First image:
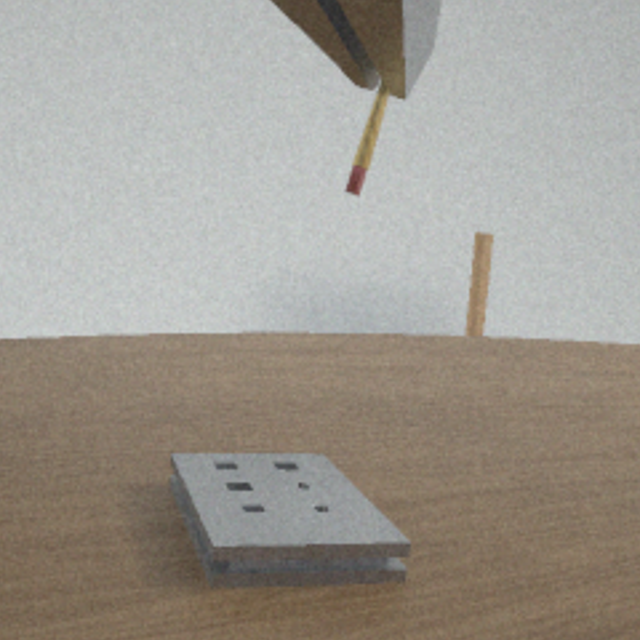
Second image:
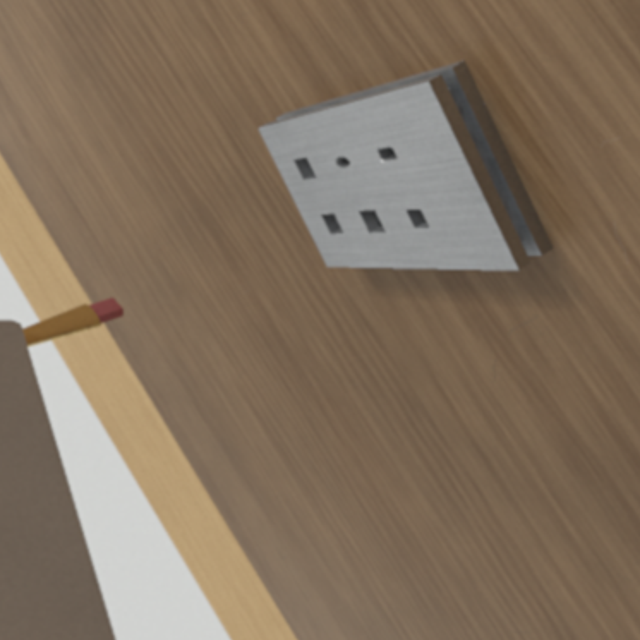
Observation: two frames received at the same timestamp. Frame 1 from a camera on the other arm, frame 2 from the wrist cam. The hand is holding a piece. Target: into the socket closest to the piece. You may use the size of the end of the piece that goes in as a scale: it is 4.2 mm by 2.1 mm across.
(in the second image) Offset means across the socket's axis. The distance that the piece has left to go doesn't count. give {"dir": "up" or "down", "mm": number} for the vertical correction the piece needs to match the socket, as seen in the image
{"dir": "down", "mm": 1.3}
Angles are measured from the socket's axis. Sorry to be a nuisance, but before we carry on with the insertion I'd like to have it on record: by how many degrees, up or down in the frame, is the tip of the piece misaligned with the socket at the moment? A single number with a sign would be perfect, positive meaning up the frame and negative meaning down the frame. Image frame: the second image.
-11°
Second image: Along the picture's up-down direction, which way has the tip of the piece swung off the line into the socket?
Downward
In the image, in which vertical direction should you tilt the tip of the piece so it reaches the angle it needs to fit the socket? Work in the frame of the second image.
Up
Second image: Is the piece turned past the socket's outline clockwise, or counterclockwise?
clockwise
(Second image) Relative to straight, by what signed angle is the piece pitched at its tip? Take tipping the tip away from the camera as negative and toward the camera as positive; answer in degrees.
-8°
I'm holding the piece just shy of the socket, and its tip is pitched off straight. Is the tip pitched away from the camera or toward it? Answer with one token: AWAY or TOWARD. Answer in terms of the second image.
AWAY
